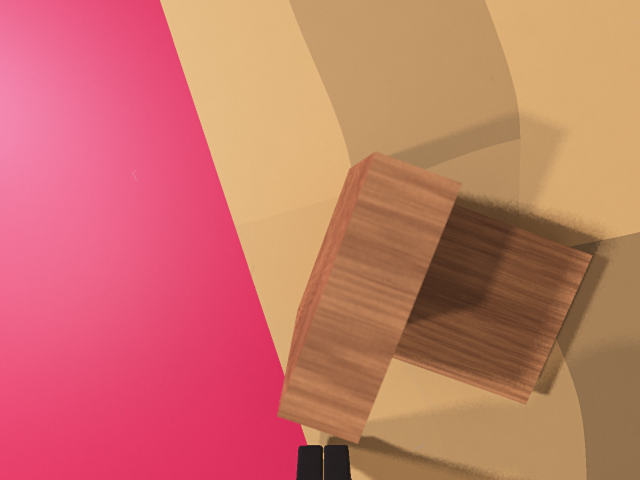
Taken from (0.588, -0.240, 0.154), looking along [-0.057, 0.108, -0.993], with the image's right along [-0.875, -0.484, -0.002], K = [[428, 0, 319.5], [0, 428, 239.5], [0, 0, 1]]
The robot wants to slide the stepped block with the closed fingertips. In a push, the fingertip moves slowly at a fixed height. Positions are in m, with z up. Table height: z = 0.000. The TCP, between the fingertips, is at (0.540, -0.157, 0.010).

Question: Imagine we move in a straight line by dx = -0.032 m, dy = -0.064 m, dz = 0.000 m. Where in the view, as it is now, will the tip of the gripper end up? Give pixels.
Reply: (491, 346)

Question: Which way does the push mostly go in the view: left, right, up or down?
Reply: right

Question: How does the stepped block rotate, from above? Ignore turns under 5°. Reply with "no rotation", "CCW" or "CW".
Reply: CCW

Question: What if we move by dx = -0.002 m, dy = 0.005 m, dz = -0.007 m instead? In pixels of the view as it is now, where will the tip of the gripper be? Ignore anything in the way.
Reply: (321, 456)

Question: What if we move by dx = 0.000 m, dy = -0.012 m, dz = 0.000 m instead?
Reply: (339, 427)
